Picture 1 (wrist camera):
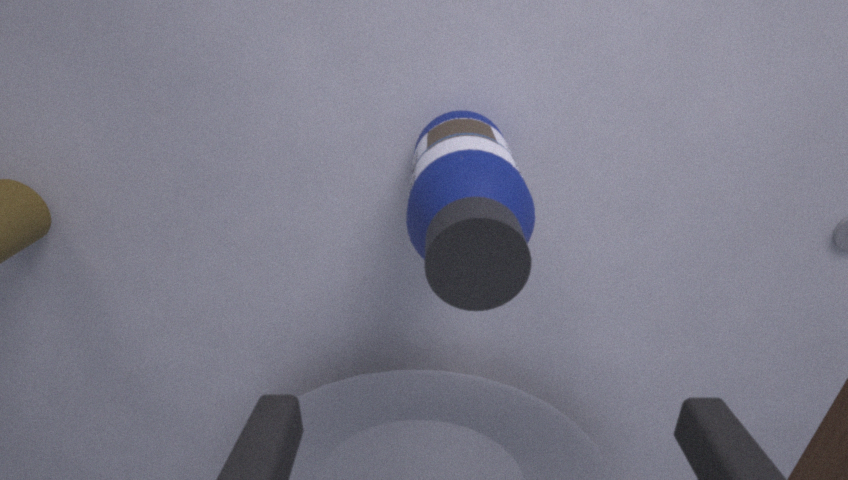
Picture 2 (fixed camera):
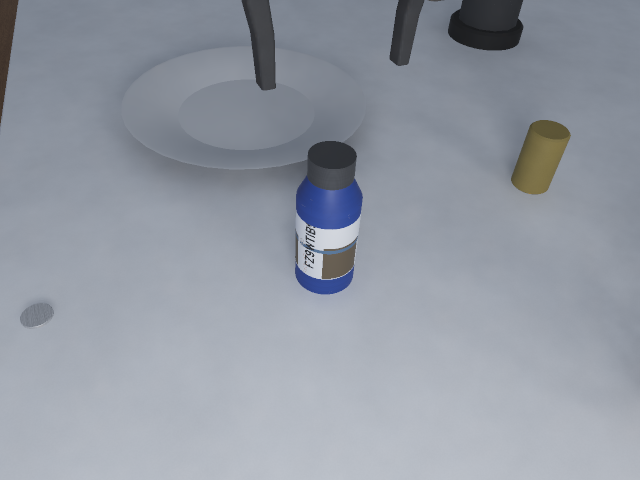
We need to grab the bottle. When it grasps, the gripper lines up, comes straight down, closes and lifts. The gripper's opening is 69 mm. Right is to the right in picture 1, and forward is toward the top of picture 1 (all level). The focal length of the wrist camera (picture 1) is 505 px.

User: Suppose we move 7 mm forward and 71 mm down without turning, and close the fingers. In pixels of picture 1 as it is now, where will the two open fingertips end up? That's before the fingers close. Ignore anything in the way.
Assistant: (352, 222) and (579, 223)

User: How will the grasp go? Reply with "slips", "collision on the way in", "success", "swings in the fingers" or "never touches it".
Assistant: success
